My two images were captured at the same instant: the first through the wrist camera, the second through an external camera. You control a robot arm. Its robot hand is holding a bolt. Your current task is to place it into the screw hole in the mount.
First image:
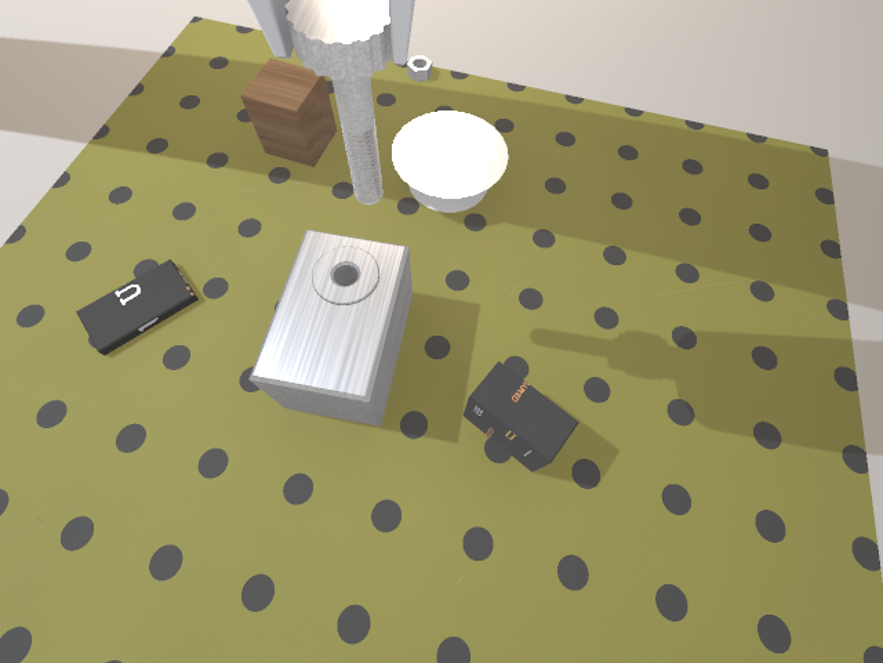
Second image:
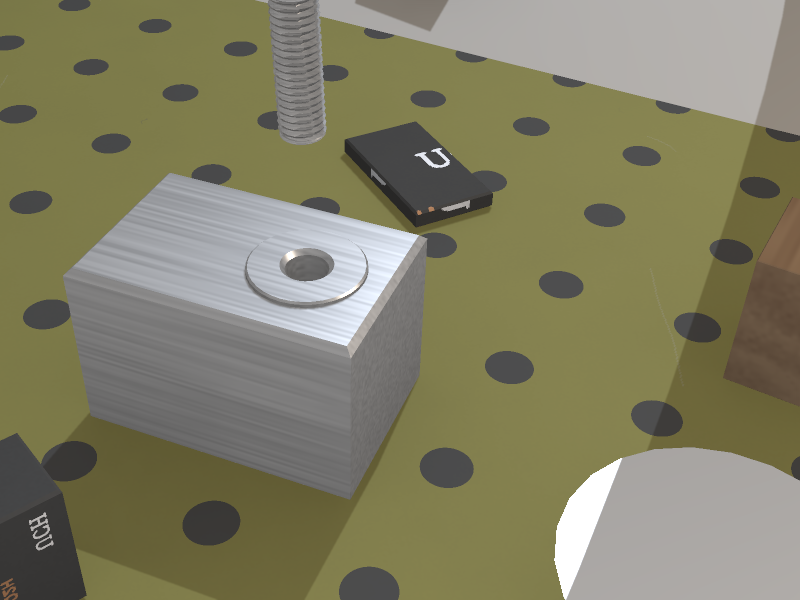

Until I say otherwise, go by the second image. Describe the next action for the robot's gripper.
Swing the bolt's top 2° right, pivoting on its tip. Move the bolt 13.3 mm to the far side. Then push it straight in.
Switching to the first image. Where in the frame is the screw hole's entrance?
(345, 273)
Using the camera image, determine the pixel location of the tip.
(369, 194)
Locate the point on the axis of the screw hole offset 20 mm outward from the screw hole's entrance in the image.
(334, 240)
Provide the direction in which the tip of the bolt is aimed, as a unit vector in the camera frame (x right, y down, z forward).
[-0.05, 0.38, 0.93]
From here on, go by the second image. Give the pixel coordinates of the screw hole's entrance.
(306, 264)
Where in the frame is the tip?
(302, 133)
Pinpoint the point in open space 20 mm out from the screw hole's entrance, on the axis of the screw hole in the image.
(304, 177)
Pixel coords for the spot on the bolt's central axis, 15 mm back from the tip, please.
(296, 50)
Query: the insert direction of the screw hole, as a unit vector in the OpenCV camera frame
[-0.03, 0.78, 0.63]
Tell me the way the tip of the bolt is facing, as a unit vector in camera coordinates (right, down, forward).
[0.01, 0.77, 0.64]
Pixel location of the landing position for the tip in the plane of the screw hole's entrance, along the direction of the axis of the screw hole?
(307, 307)
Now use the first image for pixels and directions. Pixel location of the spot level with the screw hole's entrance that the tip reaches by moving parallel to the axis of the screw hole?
(382, 266)
